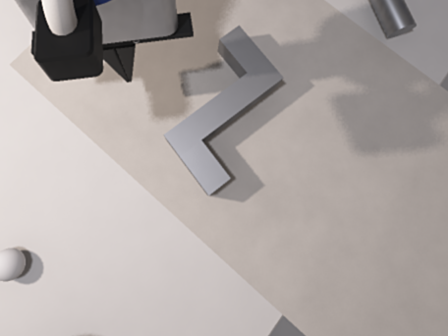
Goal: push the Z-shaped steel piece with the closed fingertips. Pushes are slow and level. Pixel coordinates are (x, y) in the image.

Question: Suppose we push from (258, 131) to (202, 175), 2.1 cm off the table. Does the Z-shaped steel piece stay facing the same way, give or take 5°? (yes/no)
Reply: no
